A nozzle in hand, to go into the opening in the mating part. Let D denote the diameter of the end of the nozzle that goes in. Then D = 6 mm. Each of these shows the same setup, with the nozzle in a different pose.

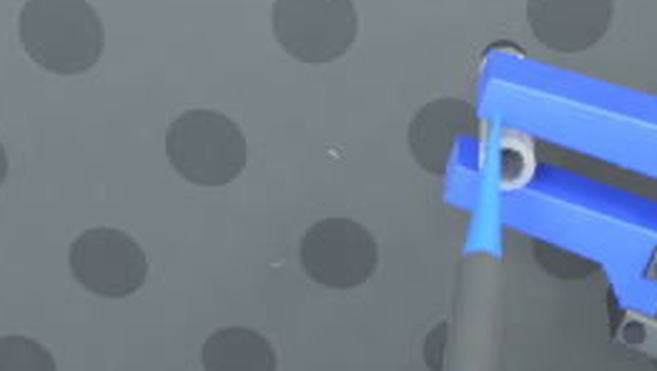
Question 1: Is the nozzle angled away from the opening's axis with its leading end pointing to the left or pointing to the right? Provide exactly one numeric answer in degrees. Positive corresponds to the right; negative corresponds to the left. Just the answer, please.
3
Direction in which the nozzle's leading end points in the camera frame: [0.07, -0.66, 0.75]

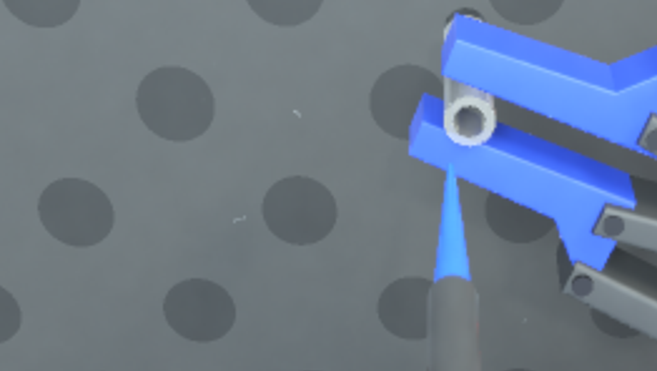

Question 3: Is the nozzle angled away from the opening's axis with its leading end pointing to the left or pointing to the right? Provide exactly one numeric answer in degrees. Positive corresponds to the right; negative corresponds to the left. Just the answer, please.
0
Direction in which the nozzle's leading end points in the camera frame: [-0.01, -0.57, 0.82]

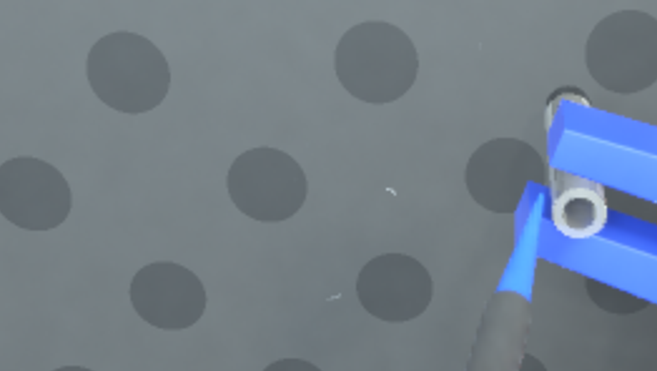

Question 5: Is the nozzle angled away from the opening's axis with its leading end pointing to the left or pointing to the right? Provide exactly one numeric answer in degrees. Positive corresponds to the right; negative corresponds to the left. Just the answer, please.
7
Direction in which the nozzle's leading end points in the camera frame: [0.15, -0.52, 0.84]

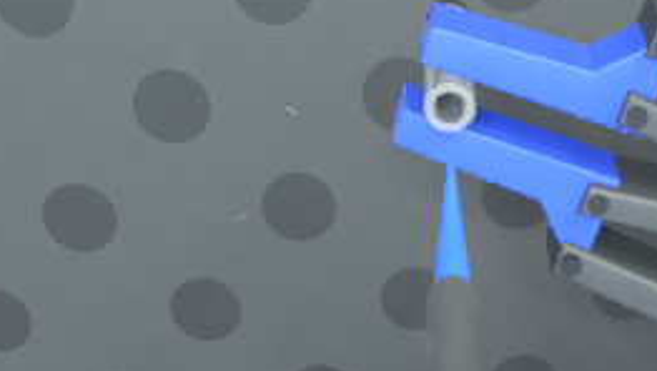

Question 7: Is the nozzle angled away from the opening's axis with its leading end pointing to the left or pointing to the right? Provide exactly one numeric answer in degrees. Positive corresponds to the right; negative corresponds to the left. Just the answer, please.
0
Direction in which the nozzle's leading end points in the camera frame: [-0.01, -0.57, 0.82]

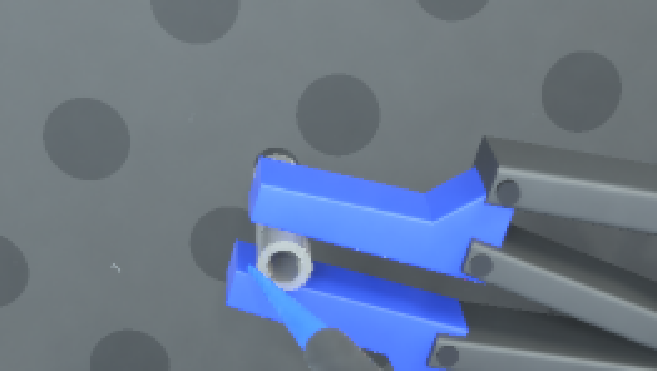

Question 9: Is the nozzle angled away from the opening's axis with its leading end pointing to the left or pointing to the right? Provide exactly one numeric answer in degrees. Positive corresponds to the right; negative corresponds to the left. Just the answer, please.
-14
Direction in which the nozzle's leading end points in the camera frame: [-0.37, -0.37, 0.85]

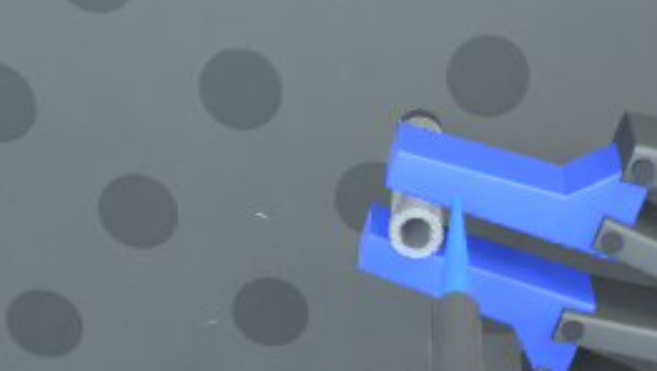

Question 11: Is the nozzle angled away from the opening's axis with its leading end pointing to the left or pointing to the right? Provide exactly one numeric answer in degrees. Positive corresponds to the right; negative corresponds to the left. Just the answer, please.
1
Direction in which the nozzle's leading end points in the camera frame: [0.00, -0.52, 0.86]

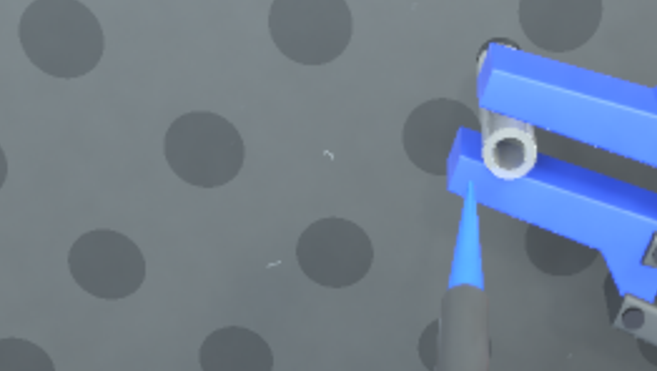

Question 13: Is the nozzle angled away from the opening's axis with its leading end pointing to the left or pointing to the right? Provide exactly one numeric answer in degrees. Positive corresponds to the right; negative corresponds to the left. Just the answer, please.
2
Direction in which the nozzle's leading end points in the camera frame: [0.02, -0.54, 0.84]
